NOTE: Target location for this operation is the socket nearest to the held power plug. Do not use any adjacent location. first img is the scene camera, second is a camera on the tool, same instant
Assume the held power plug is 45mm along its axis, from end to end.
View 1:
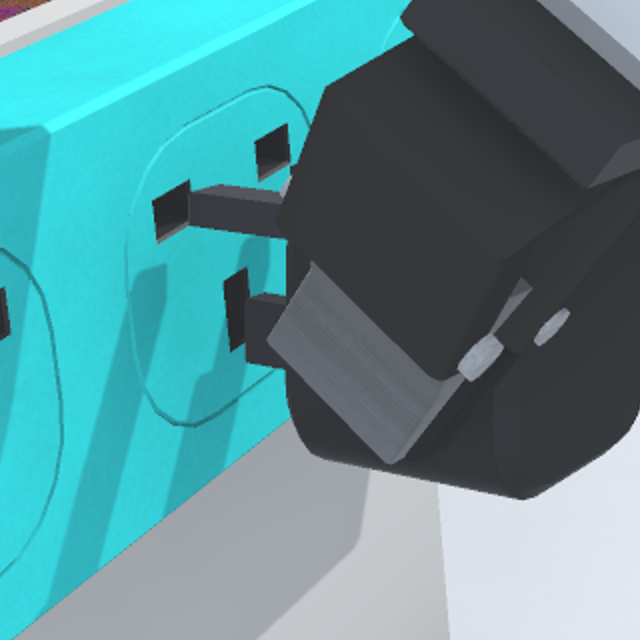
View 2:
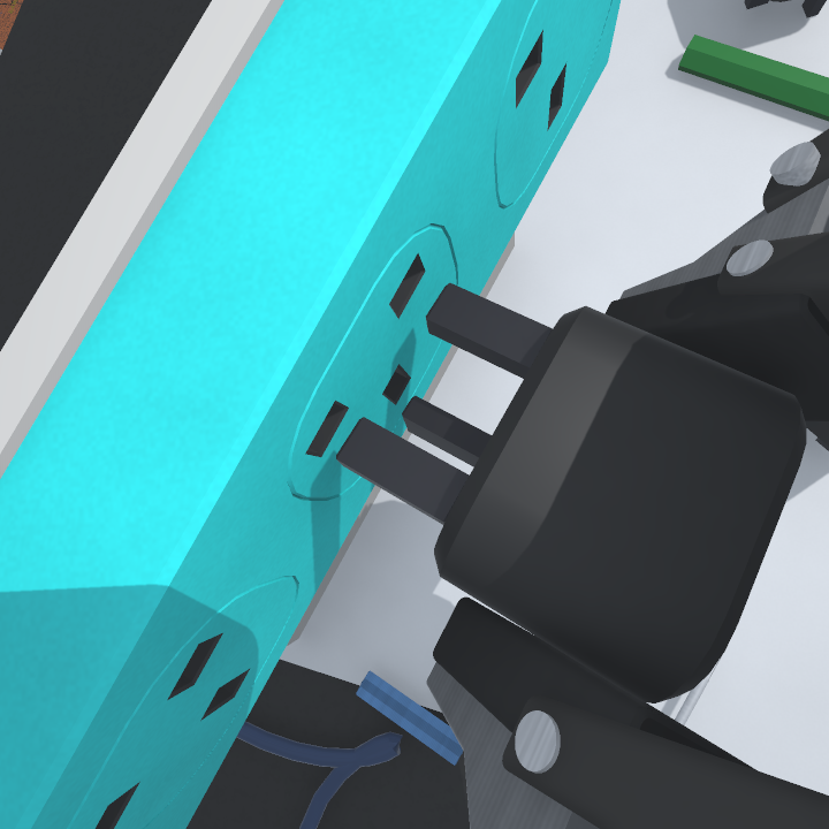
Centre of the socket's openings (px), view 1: (232, 253)
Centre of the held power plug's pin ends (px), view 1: (252, 266)
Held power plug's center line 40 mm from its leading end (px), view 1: (550, 311)
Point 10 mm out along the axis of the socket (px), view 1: (301, 263)
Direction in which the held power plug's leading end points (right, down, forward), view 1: [-0.84, -0.06, 0.54]
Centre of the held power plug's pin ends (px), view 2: (403, 396)
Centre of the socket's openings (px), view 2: (386, 374)
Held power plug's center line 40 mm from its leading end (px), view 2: (661, 532)
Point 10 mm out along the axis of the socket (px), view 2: (443, 404)
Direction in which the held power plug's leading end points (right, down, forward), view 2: [-0.85, -0.46, 0.25]
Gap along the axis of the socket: 4 mm
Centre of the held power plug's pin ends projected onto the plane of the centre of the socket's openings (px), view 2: (381, 385)
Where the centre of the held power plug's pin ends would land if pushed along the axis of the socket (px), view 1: (225, 262)

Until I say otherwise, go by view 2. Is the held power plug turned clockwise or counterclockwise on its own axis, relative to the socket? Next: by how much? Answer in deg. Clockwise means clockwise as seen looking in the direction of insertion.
Clockwise, 11°

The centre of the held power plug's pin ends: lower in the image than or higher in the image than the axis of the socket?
Lower

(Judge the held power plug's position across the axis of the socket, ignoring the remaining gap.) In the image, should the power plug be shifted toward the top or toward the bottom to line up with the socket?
Toward the top

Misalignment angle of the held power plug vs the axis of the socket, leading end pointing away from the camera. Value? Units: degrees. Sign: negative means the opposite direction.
0

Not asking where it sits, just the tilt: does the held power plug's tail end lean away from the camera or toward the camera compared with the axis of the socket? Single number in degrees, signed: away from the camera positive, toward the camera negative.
0

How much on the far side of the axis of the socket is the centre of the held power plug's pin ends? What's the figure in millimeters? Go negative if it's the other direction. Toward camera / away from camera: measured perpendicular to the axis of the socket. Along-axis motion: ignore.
1
